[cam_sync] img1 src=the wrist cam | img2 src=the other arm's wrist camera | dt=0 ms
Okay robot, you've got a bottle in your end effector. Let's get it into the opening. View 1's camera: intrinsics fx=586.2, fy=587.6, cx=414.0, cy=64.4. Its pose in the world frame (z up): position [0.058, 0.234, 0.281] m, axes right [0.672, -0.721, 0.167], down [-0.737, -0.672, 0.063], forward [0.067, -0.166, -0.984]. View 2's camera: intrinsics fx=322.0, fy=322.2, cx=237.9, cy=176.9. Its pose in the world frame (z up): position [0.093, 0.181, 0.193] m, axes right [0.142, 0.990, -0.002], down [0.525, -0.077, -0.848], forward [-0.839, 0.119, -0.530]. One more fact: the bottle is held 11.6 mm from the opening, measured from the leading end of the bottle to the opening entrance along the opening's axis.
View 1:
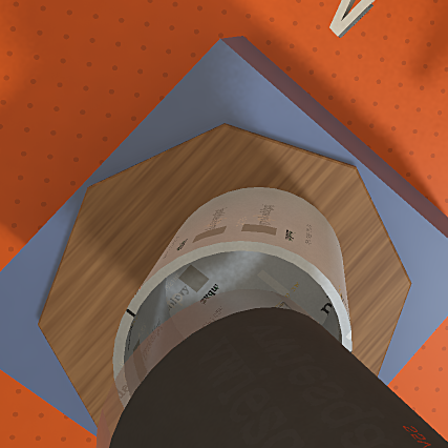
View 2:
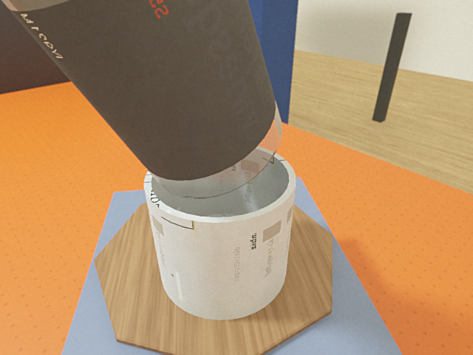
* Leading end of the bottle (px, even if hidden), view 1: [220, 397]
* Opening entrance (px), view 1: [236, 354]
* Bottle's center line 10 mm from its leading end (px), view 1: [234, 419]
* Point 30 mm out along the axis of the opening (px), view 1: [218, 430]
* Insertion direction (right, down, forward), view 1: [-0.17, -0.06, 0.98]
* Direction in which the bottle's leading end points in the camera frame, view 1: [-0.59, -0.07, 0.80]
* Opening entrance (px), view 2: [220, 174]
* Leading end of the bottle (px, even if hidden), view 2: [216, 144]
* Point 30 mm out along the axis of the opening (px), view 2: [218, 103]
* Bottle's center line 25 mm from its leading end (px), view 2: [190, 96]
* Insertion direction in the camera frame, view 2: [0.00, 0.85, 0.53]
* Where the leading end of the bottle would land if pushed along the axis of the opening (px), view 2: [217, 168]
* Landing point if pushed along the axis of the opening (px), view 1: [227, 370]

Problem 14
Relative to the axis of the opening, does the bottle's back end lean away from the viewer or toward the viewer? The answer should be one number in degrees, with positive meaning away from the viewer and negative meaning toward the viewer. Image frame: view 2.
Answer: -19

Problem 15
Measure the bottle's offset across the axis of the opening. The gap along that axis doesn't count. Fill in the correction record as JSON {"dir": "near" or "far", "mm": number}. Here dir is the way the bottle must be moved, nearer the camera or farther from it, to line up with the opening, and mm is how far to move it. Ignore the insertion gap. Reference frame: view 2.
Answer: {"dir": "near", "mm": 4.7}

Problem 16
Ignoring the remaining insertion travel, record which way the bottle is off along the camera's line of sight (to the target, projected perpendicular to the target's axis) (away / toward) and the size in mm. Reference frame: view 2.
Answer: Away, 4.7 mm

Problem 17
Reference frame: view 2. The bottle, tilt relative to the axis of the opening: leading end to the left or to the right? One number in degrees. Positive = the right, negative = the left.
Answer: 19

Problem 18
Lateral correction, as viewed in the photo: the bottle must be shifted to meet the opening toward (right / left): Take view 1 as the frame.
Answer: Right
